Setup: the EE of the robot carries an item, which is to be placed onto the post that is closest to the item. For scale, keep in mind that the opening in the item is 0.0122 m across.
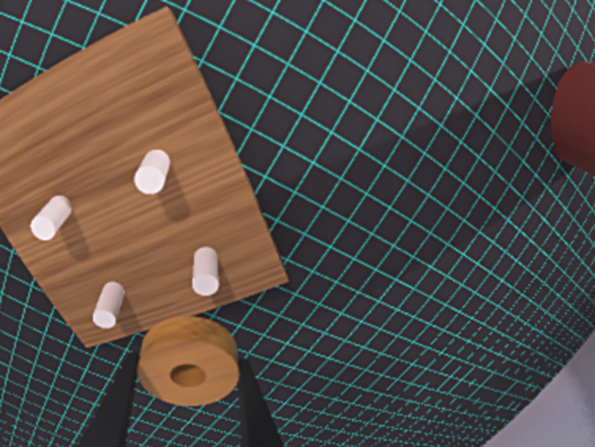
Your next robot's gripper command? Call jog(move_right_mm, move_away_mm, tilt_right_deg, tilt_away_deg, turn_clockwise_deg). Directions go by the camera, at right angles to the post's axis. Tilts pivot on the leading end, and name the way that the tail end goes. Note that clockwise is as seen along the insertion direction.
jog(5.3, -3.8, 0, 0, 0)
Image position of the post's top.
(205, 285)
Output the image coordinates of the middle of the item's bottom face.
(189, 351)
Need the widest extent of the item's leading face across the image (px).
95 px
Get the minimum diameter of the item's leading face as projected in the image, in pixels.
65 px
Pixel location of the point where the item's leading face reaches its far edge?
(188, 381)
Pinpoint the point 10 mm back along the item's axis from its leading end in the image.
(188, 371)
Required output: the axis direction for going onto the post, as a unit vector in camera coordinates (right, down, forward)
[0.02, -0.39, 0.92]
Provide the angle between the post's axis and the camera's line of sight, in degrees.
35.1 degrees
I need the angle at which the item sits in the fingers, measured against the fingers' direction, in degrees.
0.0 degrees
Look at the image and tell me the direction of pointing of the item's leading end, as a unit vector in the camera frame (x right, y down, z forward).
[0.02, -0.39, 0.92]
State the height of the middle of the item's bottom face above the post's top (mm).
37 mm
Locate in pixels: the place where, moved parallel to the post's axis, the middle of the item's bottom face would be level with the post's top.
(192, 291)
